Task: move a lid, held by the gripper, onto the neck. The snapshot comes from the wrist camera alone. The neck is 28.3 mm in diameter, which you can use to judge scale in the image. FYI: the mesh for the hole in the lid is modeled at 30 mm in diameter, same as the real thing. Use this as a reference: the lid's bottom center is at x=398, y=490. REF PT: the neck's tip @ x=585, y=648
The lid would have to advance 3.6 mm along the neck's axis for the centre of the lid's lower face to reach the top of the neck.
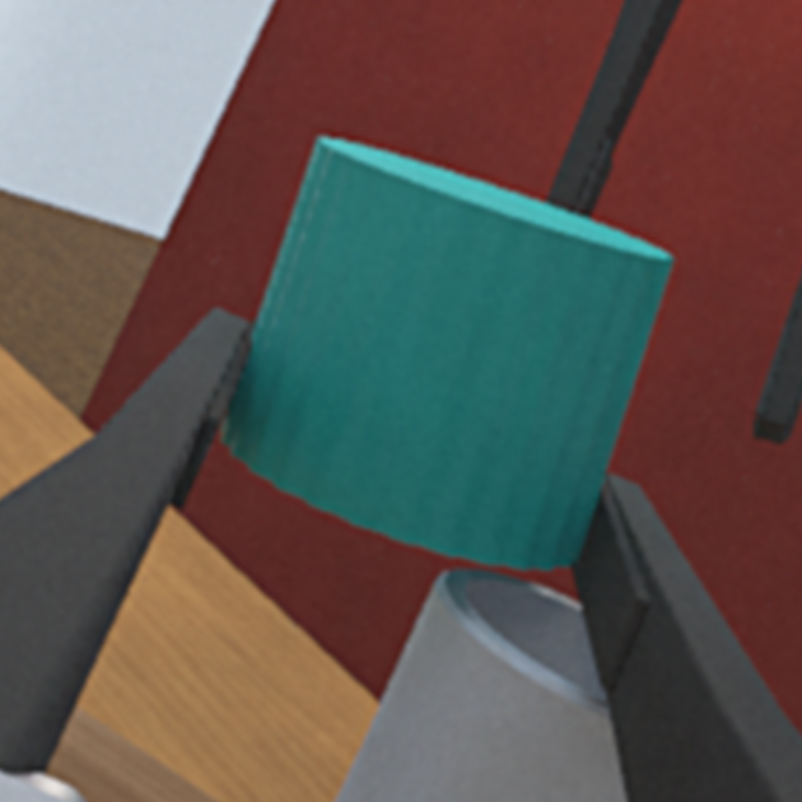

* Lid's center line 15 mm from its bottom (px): x=449, y=334
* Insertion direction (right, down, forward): [-0.42, 0.91, -0.03]
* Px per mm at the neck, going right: 11.8
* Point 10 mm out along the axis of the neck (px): x=632, y=543
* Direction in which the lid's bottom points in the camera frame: [-0.31, 0.95, -0.05]
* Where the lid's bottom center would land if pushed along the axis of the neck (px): x=382, y=526
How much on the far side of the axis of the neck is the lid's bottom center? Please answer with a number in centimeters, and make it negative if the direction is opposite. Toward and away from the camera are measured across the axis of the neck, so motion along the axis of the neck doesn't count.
0.53
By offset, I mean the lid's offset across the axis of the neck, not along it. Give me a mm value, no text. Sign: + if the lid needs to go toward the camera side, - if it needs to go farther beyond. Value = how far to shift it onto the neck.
5.3
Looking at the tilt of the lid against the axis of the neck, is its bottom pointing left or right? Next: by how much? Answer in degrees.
6 deg right
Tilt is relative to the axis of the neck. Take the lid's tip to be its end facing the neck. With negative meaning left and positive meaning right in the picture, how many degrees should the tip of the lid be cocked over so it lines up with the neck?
-6°
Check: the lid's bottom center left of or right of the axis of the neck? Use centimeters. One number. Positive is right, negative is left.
-2.08
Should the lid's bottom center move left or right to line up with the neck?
Right
